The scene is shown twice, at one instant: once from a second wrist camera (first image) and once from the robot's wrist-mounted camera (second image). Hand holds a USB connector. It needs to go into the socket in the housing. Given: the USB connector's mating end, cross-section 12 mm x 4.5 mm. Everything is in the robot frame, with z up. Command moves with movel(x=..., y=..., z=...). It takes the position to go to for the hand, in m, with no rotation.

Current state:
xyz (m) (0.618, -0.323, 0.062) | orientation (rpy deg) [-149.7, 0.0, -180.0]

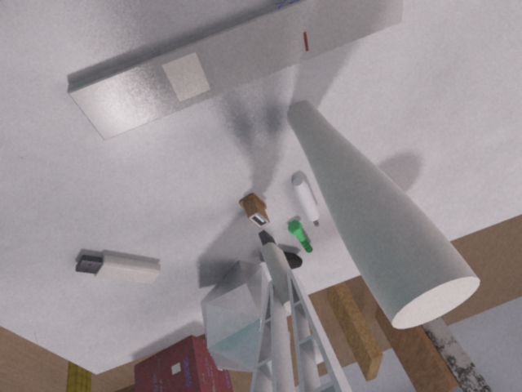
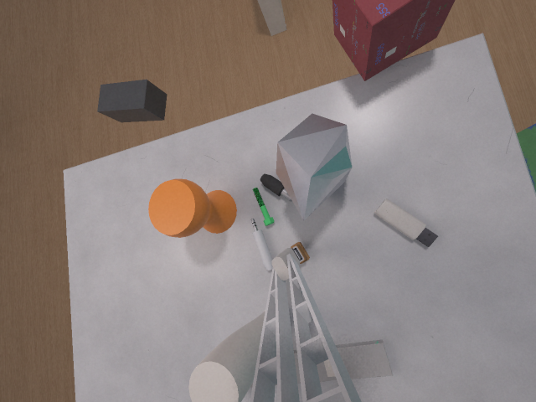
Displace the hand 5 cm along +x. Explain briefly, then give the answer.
Now at (0.618, -0.323, 0.062)
Move by (0.050, 0.000, 0.000)
x: 0.618 + 0.050 = 0.668
y: -0.323 + 0.000 = -0.323
z: 0.062 + 0.000 = 0.062
So: movel(x=0.668, y=-0.323, z=0.062)
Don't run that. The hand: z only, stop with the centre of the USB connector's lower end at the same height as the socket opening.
movel(x=0.618, y=-0.323, z=0.050)
